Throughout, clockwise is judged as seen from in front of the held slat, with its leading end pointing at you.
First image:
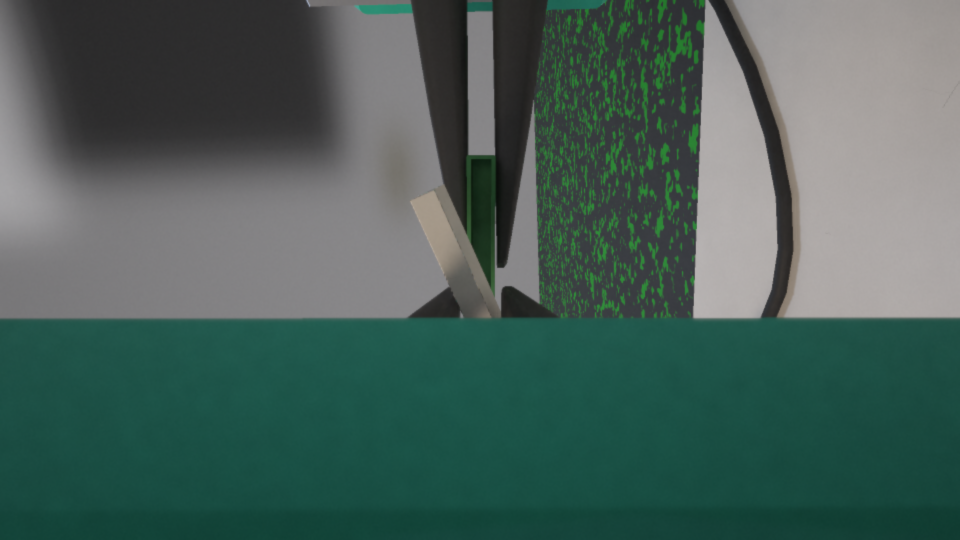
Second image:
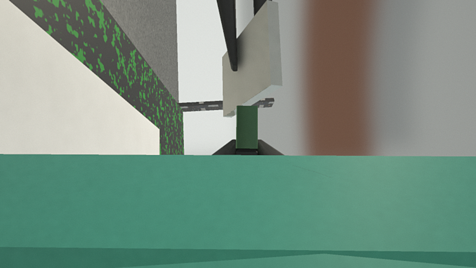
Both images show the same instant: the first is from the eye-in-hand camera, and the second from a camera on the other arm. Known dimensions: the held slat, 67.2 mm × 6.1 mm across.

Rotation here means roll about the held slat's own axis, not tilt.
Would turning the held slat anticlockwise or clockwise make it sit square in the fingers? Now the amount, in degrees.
Anticlockwise, 24 degrees
